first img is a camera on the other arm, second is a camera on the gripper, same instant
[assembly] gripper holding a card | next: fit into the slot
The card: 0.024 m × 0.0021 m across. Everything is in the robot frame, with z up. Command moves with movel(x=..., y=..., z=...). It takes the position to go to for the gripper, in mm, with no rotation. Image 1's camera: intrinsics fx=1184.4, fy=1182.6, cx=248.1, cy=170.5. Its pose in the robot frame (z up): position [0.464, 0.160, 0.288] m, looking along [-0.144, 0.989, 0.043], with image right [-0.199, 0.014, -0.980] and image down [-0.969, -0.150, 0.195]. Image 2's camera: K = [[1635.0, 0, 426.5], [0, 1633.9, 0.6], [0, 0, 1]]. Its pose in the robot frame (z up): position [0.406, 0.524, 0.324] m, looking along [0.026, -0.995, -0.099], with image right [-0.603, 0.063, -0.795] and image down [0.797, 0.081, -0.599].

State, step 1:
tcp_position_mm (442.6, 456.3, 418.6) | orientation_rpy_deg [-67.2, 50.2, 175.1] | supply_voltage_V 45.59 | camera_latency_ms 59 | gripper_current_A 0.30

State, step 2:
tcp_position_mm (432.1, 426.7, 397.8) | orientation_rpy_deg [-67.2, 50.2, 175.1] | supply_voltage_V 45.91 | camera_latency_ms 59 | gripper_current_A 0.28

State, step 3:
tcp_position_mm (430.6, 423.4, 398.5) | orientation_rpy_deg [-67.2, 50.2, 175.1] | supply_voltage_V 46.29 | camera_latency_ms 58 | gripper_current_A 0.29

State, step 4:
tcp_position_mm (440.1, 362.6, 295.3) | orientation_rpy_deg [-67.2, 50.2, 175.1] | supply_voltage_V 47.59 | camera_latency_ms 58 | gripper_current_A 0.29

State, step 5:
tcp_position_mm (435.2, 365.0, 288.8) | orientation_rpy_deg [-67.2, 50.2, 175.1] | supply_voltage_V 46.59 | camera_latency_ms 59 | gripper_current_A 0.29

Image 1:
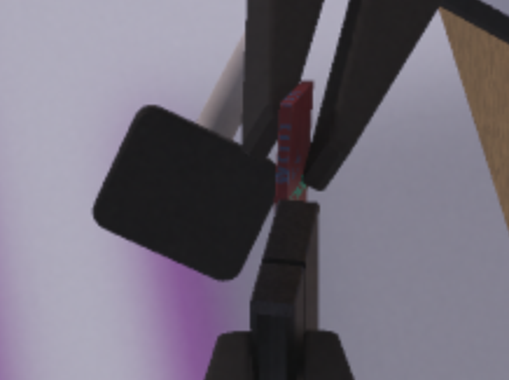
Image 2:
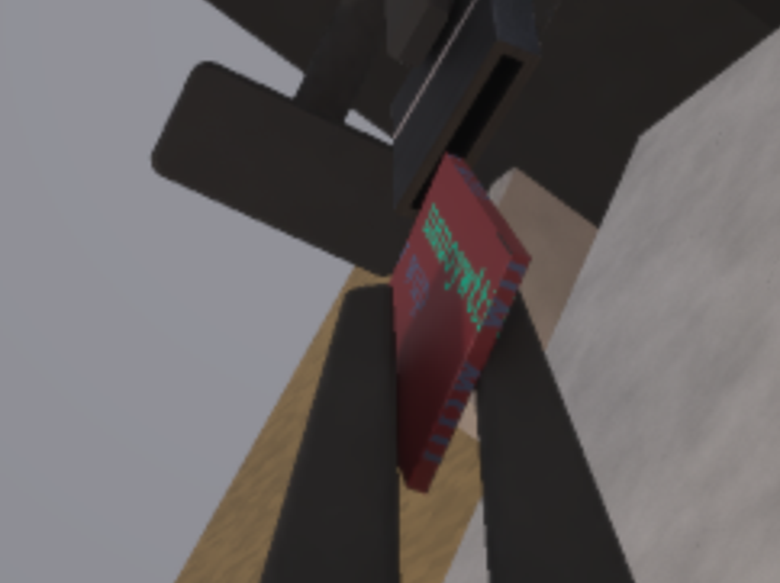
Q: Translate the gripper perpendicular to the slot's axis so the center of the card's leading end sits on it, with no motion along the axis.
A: movel(x=430.2, y=365.8, z=284.0)
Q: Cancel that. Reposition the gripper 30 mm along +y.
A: movel(x=435.2, y=395.0, z=288.8)
